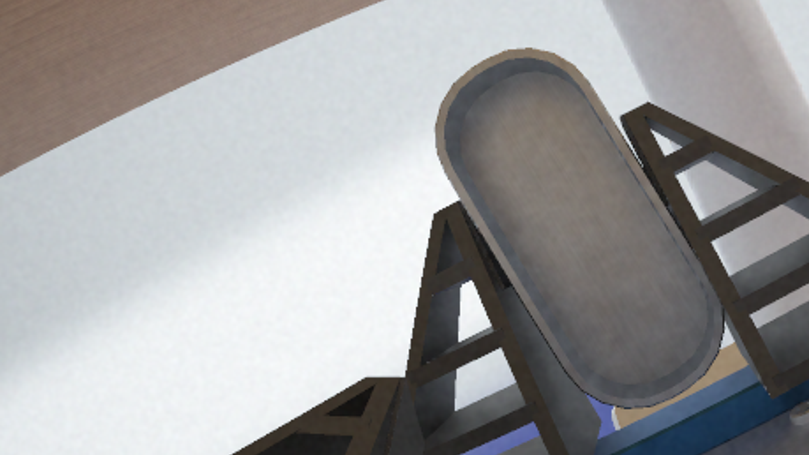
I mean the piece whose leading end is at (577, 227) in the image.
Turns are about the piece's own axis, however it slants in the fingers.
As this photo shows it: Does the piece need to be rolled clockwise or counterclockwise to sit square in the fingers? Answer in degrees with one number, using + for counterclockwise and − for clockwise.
-4.5
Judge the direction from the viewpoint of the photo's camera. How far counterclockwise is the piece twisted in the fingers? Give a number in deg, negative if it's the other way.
4.5
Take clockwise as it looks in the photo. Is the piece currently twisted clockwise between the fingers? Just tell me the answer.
no
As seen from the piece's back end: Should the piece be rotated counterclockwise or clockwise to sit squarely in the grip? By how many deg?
counterclockwise, 4.5 degrees
